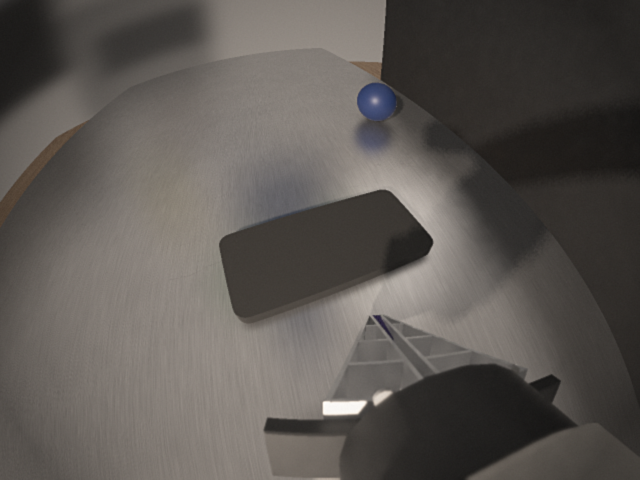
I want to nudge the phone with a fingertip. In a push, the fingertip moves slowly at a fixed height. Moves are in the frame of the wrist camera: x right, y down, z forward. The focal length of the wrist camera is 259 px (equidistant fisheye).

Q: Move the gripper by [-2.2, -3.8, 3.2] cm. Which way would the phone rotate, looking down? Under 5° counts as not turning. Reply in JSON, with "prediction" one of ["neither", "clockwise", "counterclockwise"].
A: {"prediction": "neither"}

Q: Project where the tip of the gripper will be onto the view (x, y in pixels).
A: [334, 253]

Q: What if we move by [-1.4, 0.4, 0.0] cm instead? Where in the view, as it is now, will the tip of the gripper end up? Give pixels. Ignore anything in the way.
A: [350, 329]
